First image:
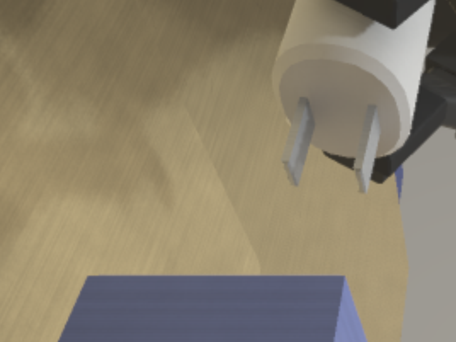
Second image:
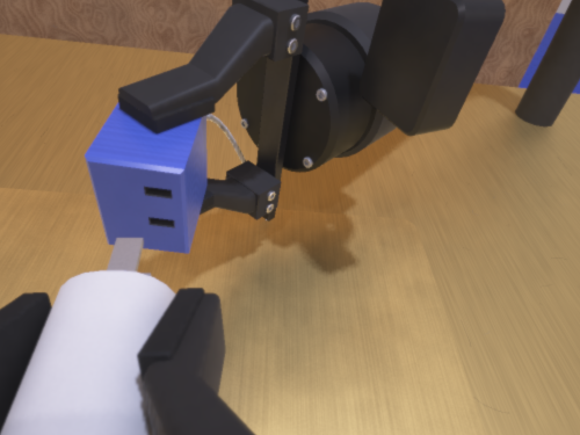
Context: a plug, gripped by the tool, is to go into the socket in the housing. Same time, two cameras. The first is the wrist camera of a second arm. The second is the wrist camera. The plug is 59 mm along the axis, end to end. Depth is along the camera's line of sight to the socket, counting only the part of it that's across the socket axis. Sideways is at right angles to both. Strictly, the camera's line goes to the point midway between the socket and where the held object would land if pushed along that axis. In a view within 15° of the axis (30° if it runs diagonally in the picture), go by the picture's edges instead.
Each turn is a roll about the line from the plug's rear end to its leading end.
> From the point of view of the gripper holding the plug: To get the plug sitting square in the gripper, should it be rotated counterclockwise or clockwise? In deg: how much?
Counterclockwise, 7°
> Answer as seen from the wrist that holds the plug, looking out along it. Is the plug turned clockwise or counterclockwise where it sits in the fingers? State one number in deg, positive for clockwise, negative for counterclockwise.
+7
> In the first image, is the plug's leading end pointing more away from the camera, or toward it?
Toward
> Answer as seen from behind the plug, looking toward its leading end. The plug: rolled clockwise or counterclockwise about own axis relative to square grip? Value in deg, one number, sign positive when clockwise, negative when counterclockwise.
+7
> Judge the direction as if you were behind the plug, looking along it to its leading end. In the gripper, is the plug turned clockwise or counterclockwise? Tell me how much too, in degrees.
Clockwise, 7°
